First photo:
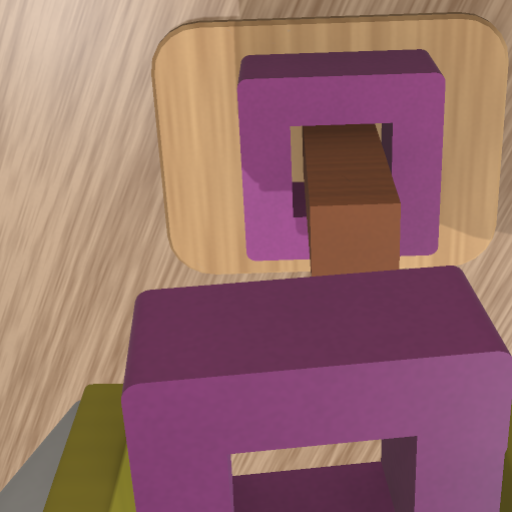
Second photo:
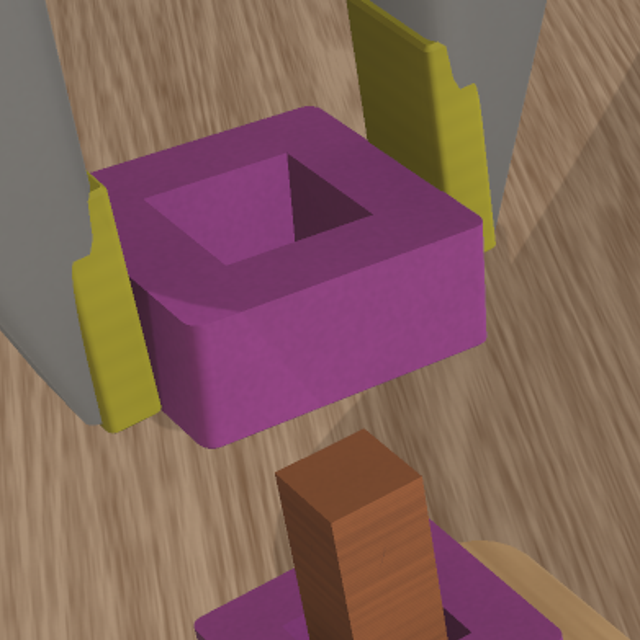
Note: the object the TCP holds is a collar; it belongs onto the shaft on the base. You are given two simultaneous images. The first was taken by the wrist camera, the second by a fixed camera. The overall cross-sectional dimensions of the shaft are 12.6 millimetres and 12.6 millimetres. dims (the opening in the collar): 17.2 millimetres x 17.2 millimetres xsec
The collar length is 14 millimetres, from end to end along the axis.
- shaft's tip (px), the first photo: (355, 244)
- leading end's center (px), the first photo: (305, 408)
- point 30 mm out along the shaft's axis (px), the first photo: (381, 387)
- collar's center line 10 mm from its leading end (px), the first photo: (317, 479)
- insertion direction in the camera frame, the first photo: [-0.01, -0.36, 0.93]
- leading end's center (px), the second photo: (269, 325)
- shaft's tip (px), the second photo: (348, 474)
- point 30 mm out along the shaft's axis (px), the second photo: (309, 262)
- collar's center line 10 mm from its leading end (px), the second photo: (261, 244)
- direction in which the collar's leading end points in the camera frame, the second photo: [-0.02, 0.82, 0.57]
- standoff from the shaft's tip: 28 mm
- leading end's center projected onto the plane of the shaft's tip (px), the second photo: (309, 522)
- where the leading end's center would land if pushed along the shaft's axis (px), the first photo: (298, 273)
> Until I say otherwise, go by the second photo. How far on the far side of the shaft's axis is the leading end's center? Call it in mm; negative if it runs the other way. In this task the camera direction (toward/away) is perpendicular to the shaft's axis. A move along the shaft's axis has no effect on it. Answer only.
-8
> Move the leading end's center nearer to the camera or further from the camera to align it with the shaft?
further
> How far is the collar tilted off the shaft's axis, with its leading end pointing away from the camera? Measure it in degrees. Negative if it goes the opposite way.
-2
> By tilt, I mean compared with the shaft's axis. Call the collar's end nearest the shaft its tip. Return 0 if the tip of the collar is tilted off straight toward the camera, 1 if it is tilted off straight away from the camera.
0
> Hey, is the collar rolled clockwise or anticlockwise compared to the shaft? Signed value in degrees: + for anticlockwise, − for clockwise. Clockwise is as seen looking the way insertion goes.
0
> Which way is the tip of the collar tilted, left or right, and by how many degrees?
Left, 5 degrees
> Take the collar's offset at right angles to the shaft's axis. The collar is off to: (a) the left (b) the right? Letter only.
a
